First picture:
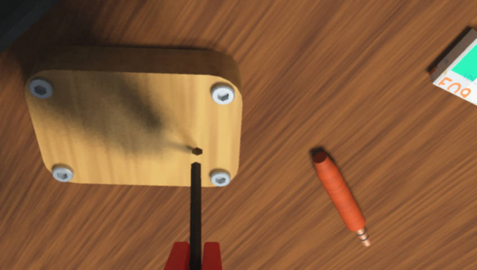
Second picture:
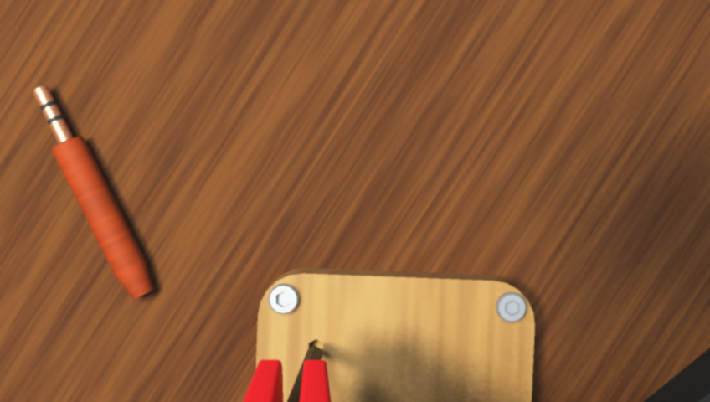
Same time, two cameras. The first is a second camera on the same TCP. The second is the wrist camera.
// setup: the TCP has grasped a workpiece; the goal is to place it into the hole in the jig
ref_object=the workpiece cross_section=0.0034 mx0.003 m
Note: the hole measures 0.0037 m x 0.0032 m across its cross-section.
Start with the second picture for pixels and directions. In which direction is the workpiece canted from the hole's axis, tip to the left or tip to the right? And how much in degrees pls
right, 3°
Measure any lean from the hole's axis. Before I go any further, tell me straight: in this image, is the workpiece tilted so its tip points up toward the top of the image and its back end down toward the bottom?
Yes
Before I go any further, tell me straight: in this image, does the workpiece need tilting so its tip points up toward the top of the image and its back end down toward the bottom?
No
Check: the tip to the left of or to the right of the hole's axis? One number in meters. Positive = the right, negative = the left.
0.0000
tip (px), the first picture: (196, 165)
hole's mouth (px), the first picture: (197, 151)
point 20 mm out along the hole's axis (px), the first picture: (193, 202)
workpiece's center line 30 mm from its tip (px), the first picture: (195, 246)
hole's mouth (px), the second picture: (315, 347)
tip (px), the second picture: (314, 353)
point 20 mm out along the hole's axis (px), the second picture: (312, 368)
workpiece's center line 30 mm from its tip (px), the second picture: (299, 397)
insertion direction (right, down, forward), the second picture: [-0.01, -0.03, 1.00]
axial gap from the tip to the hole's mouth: 0.0058 m
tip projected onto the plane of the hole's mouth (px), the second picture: (315, 347)
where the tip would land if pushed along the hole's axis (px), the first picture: (197, 151)
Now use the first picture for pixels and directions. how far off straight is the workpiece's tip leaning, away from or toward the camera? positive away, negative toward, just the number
+3°
